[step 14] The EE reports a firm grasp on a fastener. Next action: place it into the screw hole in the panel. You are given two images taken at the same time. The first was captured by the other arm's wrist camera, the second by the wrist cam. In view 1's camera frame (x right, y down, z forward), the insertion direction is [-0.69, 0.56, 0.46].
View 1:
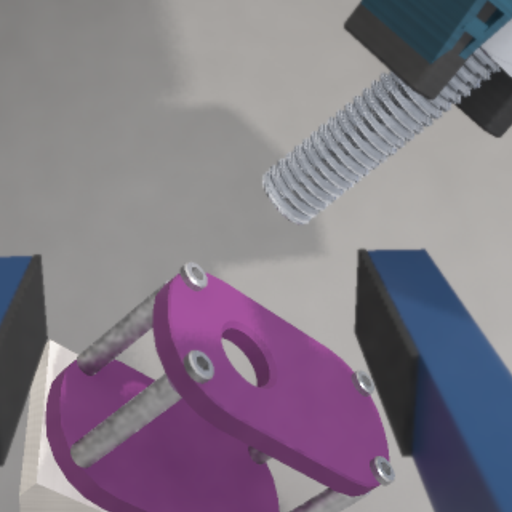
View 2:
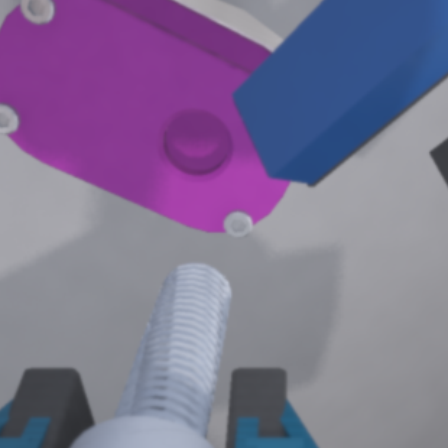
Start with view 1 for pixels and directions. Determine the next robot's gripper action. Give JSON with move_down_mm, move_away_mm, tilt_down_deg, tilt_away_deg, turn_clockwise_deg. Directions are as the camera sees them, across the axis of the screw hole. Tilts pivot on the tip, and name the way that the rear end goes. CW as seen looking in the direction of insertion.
{"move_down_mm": 17.9, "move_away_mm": -7.1, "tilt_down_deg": 0, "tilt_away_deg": 0, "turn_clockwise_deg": 0}
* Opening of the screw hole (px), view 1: (249, 354)
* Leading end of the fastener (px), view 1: (283, 199)
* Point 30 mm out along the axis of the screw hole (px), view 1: (377, 260)
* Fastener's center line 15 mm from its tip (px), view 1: (347, 147)
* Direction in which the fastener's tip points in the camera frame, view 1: [-0.69, 0.56, 0.46]
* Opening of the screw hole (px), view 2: (195, 146)
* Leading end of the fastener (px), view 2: (196, 291)
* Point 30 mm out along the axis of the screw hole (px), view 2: (169, 208)
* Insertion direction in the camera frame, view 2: [0.00, -0.45, 0.89]
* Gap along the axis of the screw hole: 20.8 mm
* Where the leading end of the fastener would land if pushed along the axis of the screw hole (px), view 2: (209, 239)
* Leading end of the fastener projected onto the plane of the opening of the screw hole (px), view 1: (204, 265)
